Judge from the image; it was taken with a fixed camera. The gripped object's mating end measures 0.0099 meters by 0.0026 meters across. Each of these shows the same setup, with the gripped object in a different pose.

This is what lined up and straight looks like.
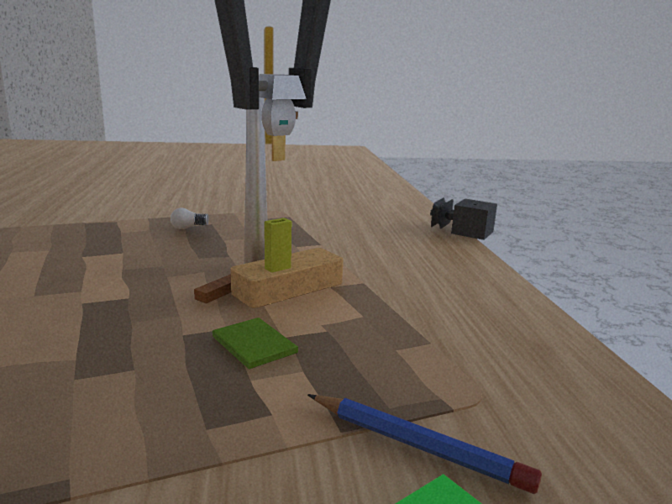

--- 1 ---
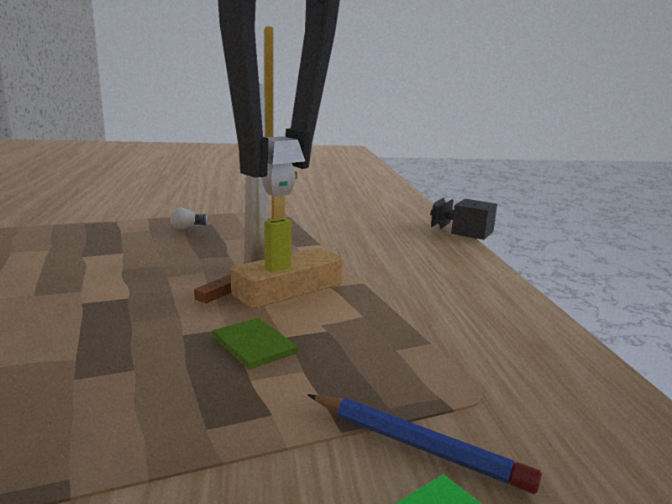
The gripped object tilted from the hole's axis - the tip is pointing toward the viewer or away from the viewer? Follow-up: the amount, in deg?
0°

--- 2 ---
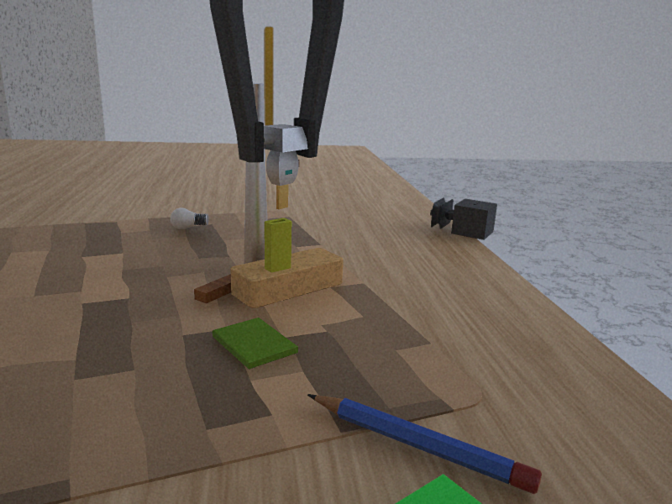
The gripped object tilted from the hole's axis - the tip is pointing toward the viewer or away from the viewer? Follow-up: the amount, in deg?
0°
